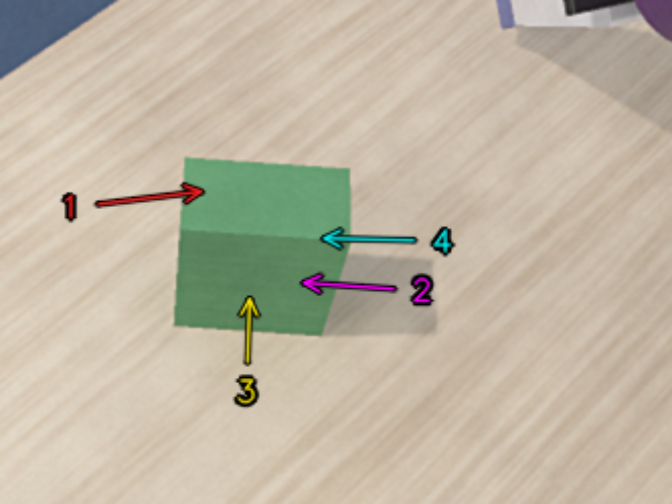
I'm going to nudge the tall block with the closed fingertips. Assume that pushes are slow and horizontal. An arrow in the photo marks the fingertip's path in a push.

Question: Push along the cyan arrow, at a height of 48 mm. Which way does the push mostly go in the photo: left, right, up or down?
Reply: left

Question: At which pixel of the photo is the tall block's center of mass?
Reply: [256, 251]

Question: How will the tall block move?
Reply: It slides along with almost no turn.
